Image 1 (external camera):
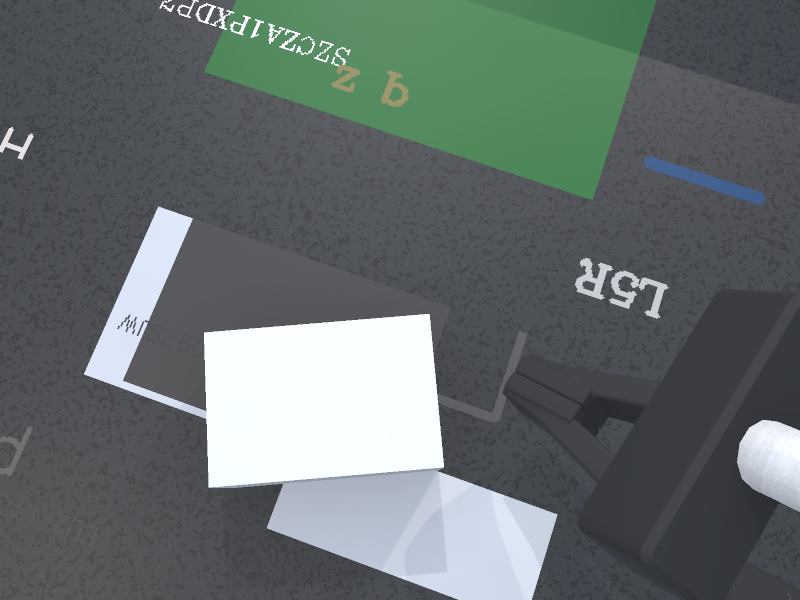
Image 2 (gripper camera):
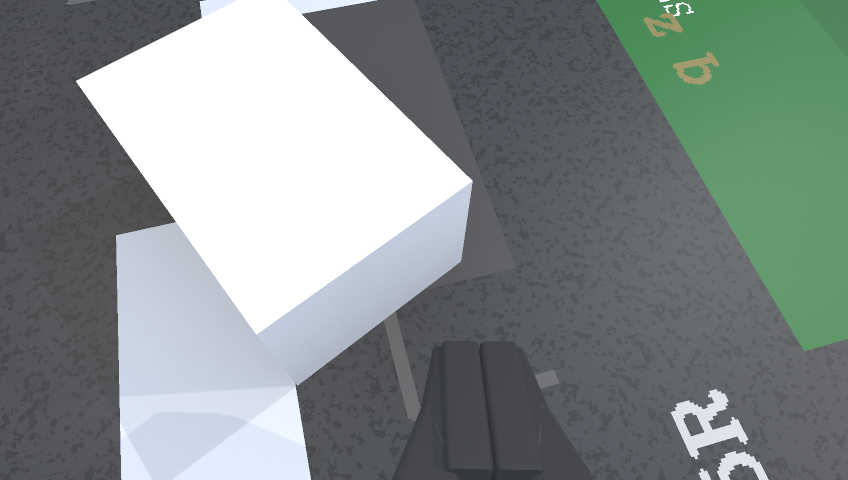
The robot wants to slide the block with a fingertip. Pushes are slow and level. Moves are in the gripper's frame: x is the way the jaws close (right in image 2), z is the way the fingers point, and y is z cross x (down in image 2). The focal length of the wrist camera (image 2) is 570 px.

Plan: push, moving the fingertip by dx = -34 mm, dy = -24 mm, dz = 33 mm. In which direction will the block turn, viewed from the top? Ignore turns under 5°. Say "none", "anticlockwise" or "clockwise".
none

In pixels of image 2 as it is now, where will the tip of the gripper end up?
[319, 199]
